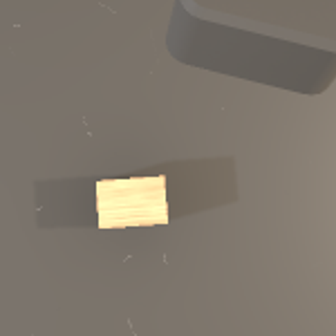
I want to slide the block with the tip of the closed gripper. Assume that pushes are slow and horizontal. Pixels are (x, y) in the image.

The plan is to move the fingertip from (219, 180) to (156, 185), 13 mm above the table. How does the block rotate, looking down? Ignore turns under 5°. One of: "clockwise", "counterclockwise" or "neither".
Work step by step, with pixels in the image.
In the image, it goes mostly left.
The center of mass is at (131, 202).
The push's line passes above the center of mass.
Pushing left, above the center of mass, turns it counterclockwise.
Answer: counterclockwise
